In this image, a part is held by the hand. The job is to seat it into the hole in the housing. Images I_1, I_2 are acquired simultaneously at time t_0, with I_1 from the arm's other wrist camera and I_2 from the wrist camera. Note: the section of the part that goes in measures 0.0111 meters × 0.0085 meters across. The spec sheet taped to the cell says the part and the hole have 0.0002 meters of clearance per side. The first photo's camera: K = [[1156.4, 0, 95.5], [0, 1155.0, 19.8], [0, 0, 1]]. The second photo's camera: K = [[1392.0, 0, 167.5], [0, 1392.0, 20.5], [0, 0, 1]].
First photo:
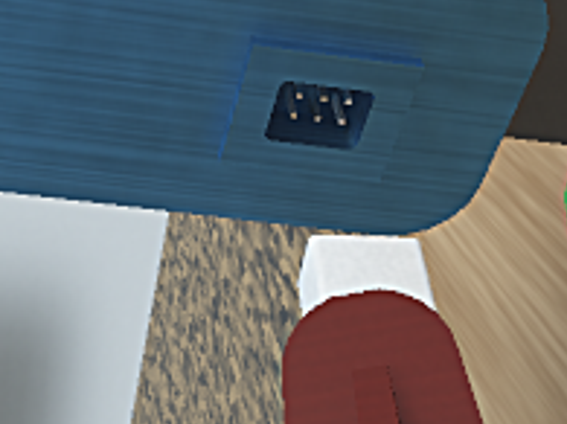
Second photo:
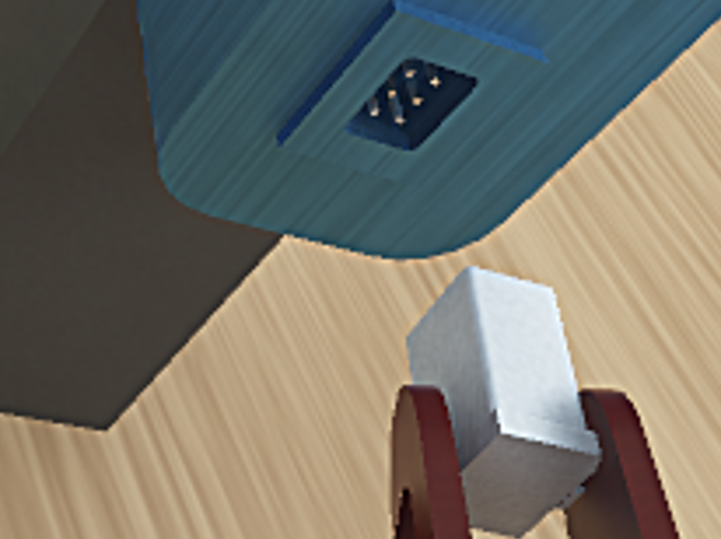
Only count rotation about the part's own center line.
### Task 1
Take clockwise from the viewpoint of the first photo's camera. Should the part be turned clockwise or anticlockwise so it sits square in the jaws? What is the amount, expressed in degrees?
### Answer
Anticlockwise, 20°
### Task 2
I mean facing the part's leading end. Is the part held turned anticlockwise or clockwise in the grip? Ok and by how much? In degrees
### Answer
Anticlockwise, 20°
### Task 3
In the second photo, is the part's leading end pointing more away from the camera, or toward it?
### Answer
Away
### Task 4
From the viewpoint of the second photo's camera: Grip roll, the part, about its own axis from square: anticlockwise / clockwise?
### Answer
Clockwise
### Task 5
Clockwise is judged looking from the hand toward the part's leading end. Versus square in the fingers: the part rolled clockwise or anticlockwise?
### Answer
Clockwise
